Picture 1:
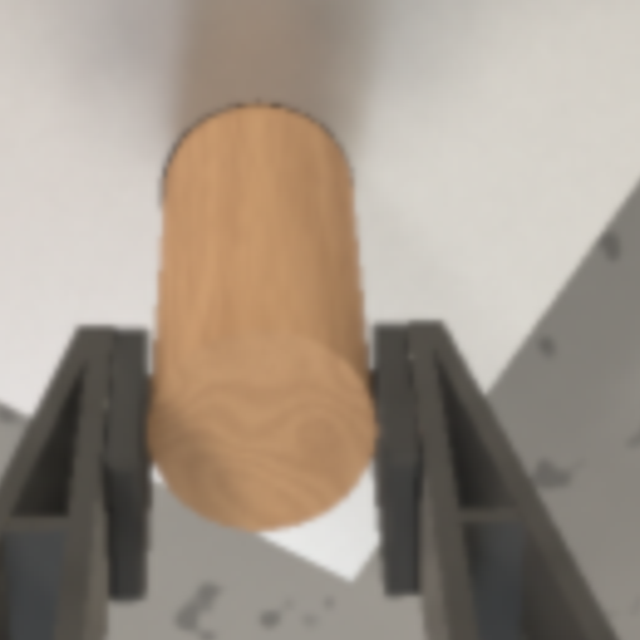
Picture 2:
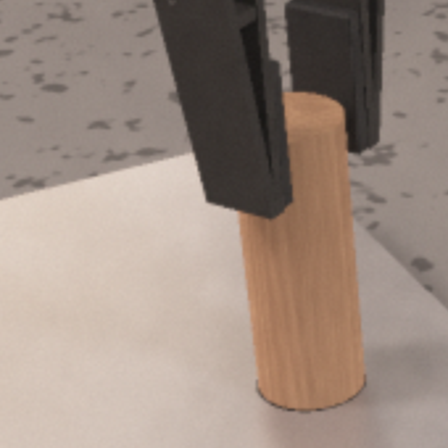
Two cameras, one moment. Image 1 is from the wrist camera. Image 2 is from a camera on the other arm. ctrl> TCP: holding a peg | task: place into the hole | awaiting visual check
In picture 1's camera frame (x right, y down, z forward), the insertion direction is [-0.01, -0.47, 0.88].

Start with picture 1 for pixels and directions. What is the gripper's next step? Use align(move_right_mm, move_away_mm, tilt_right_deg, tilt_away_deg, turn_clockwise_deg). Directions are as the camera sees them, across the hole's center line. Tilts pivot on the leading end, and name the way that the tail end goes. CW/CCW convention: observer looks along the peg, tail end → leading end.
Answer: align(-0.1, 0.0, 0, 0, 0)
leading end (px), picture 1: (258, 195)
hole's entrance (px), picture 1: (257, 193)
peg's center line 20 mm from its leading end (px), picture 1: (260, 304)
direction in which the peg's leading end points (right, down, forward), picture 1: [-0.01, -0.47, 0.88]
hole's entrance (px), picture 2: (311, 381)
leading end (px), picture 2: (311, 380)
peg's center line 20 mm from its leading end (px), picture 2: (299, 252)
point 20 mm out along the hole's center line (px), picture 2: (298, 253)
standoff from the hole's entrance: 0.0002 m
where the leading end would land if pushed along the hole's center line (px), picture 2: (312, 381)
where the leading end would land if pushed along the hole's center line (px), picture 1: (258, 194)
